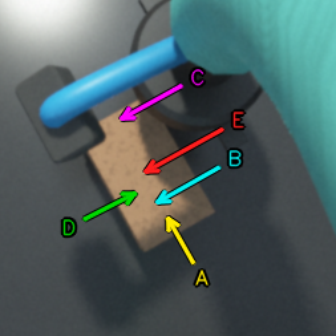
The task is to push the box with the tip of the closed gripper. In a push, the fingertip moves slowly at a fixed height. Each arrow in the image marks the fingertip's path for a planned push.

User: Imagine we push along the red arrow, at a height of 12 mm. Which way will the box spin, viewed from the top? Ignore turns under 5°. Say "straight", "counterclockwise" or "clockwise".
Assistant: straight

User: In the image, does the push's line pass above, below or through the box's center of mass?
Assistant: Through it
